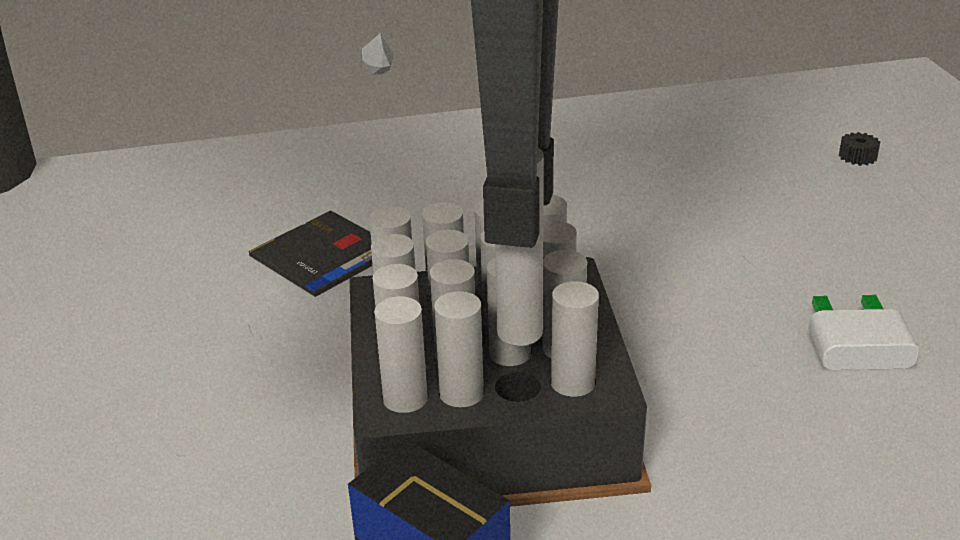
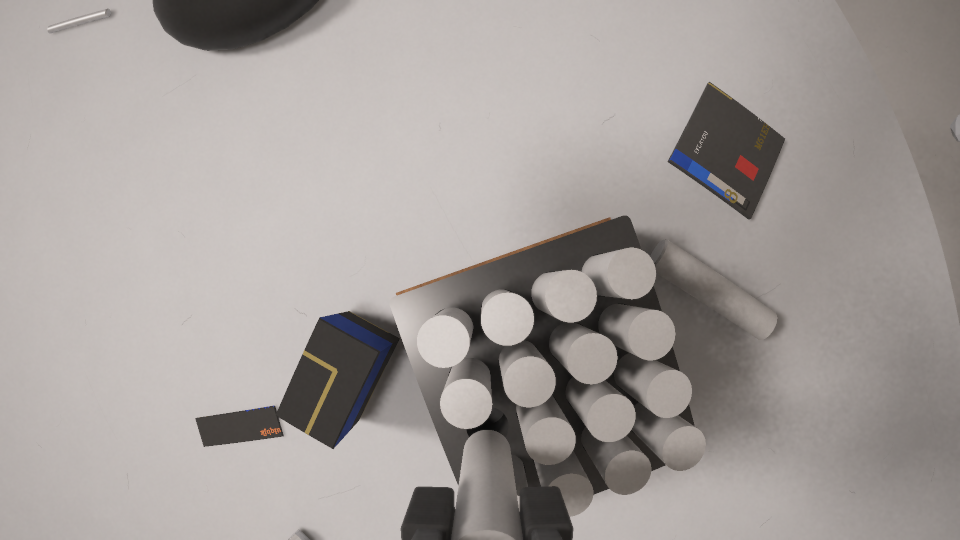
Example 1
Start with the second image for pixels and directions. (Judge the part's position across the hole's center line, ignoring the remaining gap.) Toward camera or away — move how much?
1.1 mm toward the camera.
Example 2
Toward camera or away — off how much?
1.1 mm away from the camera.
